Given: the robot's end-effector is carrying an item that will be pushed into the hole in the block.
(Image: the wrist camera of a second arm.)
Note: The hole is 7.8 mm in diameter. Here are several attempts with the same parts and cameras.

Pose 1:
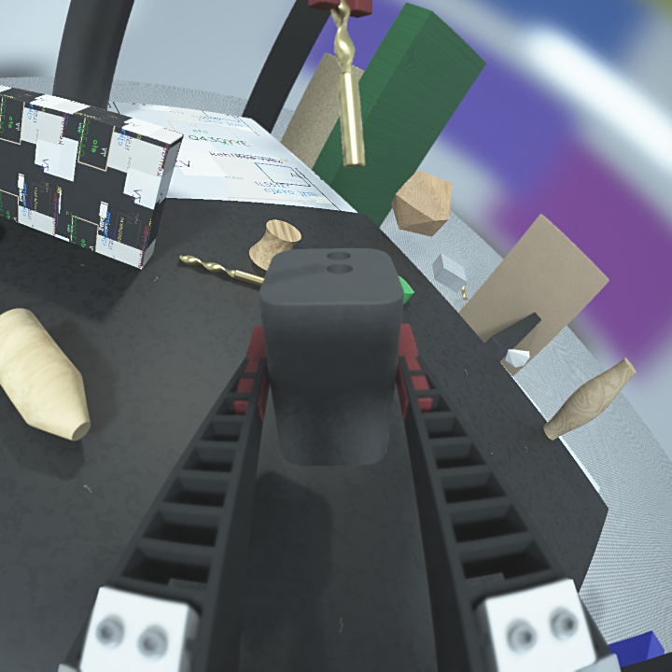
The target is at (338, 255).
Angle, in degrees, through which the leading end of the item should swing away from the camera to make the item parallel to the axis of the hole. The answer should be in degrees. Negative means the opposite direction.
14
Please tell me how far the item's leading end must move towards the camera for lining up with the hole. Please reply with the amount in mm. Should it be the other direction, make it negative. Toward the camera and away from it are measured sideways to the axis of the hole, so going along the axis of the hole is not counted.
3.8
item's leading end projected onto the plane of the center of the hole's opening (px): (354, 251)
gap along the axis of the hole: 28.2 mm

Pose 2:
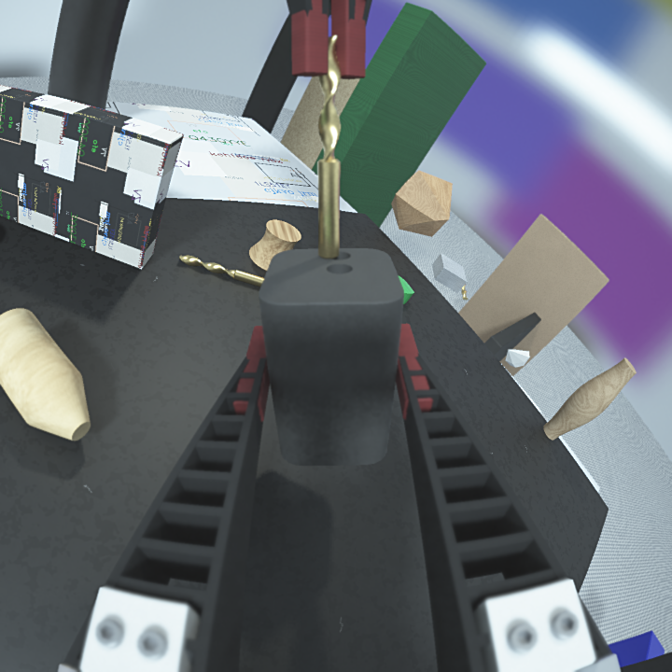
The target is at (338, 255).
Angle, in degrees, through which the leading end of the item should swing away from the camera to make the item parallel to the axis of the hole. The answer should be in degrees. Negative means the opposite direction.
3
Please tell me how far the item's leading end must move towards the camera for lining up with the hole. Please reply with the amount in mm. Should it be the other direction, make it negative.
-1.5
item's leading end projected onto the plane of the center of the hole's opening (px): (328, 257)
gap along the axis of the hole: 0.3 mm
